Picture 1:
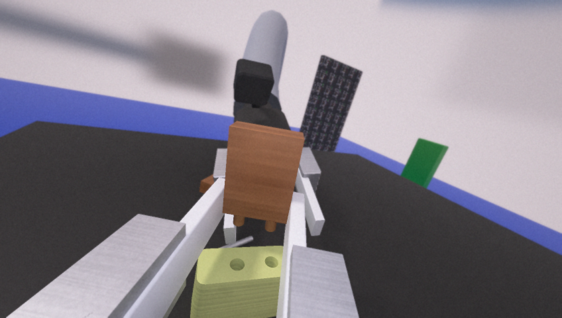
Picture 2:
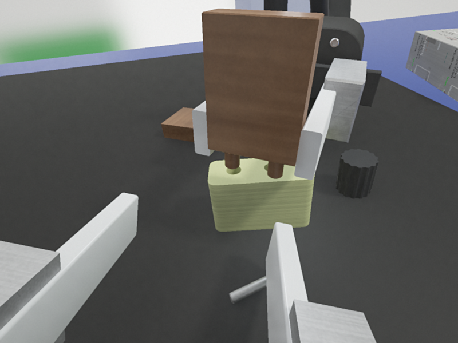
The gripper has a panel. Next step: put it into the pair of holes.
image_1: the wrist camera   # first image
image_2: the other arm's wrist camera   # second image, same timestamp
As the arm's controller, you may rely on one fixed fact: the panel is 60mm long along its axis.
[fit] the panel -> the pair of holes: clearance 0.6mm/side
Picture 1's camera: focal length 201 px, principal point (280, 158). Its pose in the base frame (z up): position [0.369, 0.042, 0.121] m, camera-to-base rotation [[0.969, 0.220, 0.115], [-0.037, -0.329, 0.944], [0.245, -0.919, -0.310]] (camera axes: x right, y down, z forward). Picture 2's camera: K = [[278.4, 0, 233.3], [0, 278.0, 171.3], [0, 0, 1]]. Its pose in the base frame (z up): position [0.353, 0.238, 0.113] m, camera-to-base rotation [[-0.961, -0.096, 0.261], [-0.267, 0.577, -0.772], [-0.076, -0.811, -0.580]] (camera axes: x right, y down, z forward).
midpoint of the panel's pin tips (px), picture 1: (254, 226)
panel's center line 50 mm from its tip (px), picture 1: (265, 147)
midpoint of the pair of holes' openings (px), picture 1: (255, 263)

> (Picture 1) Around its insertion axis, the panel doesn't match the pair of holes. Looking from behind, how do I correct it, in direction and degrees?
Counter-clockwise by 20.6°

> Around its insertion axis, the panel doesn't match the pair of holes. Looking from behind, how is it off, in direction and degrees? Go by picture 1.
Clockwise by 20.6°
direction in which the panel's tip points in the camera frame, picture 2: [-0.01, 0.82, 0.58]
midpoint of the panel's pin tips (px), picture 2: (253, 170)
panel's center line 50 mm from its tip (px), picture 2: (260, 46)
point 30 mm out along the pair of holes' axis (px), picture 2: (250, 113)

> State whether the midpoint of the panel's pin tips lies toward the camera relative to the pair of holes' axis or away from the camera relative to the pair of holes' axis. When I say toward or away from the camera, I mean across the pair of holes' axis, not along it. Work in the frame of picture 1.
away
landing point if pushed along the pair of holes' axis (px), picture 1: (250, 240)
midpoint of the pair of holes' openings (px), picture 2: (252, 168)
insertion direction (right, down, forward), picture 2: [0.08, 0.81, 0.58]
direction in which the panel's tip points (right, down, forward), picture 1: [-0.17, 0.92, 0.35]

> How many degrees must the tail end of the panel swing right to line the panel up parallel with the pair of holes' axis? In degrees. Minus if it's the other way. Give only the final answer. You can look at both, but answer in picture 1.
4.6
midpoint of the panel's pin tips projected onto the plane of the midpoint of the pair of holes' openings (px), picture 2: (253, 189)

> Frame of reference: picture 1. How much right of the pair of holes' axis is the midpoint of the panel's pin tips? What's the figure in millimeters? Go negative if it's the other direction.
-5.7

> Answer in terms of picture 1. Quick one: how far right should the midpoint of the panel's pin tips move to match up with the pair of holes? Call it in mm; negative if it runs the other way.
5.7

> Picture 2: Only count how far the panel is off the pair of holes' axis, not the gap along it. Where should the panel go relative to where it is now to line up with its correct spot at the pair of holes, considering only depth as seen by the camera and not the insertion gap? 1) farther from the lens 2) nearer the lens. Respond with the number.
1

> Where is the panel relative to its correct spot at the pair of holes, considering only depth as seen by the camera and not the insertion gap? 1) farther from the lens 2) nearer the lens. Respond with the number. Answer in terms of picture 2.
2
